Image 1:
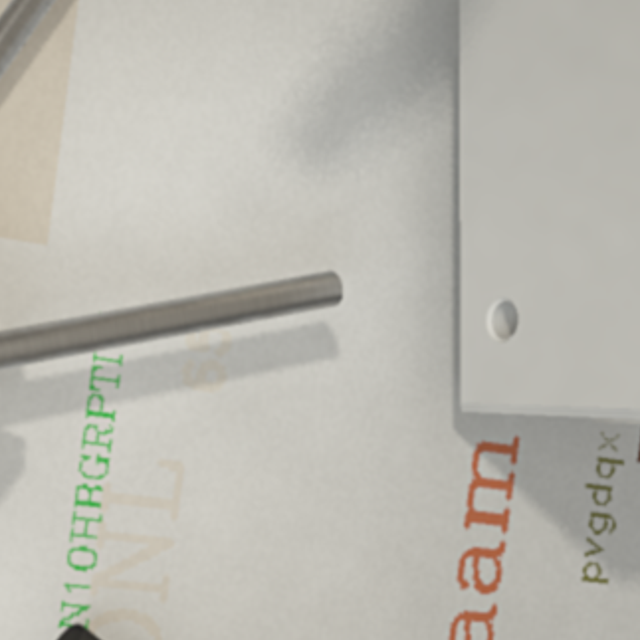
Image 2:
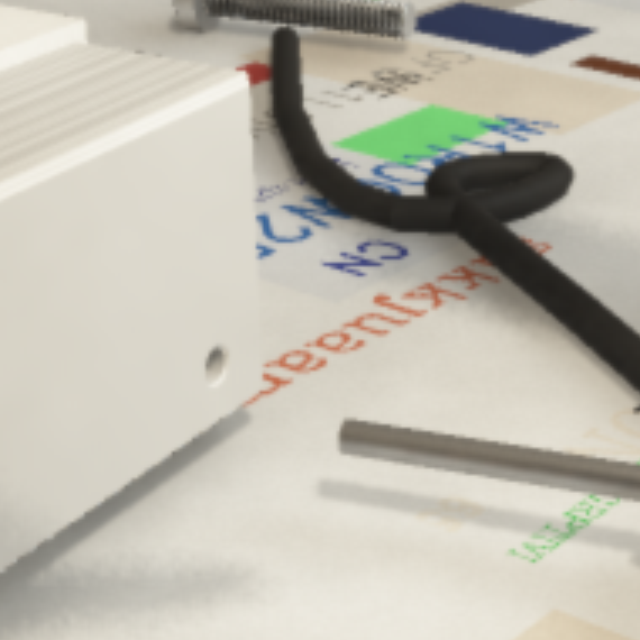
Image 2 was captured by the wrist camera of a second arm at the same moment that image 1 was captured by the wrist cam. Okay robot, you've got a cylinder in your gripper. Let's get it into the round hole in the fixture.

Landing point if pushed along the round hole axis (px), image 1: (485,288)
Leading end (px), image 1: (332,288)

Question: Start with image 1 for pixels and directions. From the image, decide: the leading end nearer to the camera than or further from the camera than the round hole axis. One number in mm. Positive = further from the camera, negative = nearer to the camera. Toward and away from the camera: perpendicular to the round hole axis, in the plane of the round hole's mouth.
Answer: 3
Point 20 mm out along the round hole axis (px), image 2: (351,399)
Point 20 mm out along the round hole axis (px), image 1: (356,321)

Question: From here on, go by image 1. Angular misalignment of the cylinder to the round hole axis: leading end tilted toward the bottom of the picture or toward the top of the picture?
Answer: Up
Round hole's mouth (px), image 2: (217,366)
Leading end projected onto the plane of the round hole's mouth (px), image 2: (200,399)
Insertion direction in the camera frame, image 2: [-0.88, -0.27, 0.38]
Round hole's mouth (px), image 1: (501,320)
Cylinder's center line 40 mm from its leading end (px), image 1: (20,346)

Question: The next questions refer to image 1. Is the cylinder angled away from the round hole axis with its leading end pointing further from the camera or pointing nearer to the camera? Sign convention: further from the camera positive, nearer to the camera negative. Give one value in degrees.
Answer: 1
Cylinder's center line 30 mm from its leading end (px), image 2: (580,473)
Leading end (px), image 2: (344,436)
